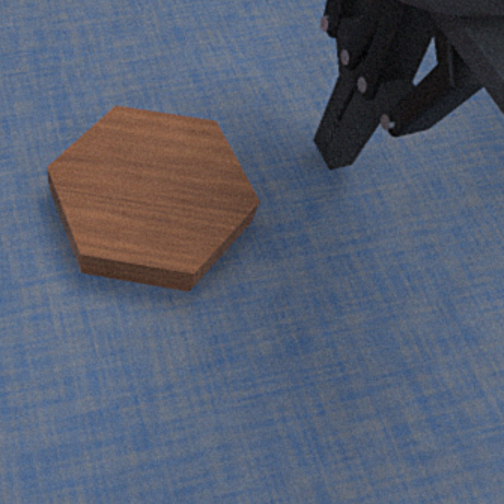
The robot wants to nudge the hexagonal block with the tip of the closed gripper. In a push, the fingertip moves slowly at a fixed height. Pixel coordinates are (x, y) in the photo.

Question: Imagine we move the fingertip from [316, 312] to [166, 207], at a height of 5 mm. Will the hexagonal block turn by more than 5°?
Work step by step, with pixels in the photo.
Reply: In the photo, it goes mostly left.
The center of mass is at [150, 194].
The push's line passes through the center of mass.
Pushing left, through the center of mass, slides it with almost no turn.
Answer: No
